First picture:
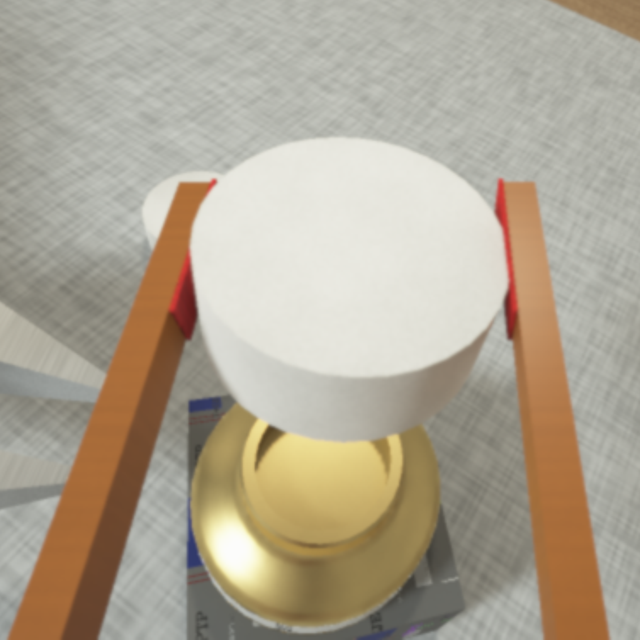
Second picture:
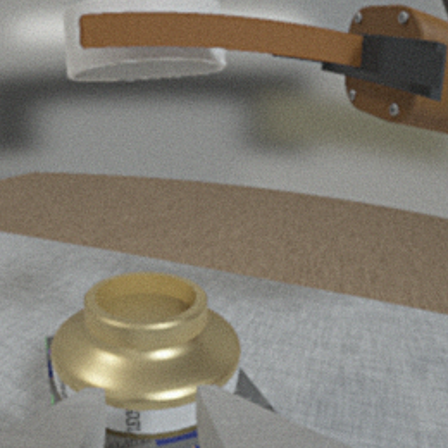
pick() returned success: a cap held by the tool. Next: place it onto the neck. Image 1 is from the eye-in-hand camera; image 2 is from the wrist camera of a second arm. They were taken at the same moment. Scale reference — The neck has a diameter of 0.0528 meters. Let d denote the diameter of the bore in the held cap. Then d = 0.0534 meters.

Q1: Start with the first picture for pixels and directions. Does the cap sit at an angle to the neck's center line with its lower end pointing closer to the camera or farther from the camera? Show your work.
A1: Lower end at (346, 311)
20 mm back along its center line: (356, 248)
If it were straight, that would be at (355, 253)
The difference has a component of 4.9 px farther from the camera
At about 4.22 px/mm, that's 4.9 / 4.22 = 1.2 mm
Its rear end leans asin(1.2 / 20) = 3° that way, so its lower end points closer to the camera
=> Closer
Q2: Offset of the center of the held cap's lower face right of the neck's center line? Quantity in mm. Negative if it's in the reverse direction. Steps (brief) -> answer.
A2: Lower end at (346, 311), neck at (324, 457)
Gap along the axis ≈ 89.9 mm
Pushed straight on, it lands at (323, 461)
Its miss has a component of 0.4 px left
Scale that way ≈ 3.13 px/mm
Offset = 0.4 / 3.13 = 0.1 mm
=> -0.1
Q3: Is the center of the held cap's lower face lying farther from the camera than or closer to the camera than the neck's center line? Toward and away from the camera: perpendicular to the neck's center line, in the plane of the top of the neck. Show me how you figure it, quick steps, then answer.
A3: The first picture: lower end at (346, 311), neck at (324, 457)
The second picture: lower end at (146, 71), neck at (145, 294)
Let g be the gap along the axis, d the offset away from the first picture's camera, and s the offset to the right in the first picture
s ≈ -0.1 mm
In the first picture it looks 29.0 mm out along the axis: 0.34 g + 0.94 d = 29.0
In the second picture it looks 80.7 mm out along the axis: 0.9 g + 0.44 s = 80.7
Solving: g = 89.7 mm, d = -1.6 mm
=> Closer
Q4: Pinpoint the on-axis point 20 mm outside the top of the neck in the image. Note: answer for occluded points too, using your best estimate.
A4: (328, 433)
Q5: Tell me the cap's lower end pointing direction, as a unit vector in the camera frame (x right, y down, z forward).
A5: [-0.18, 0.68, 0.71]
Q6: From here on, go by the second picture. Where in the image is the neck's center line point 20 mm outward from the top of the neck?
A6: (145, 249)
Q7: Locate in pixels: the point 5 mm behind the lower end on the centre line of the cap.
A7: (145, 58)
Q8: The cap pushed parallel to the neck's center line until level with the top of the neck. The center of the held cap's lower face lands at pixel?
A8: (148, 294)
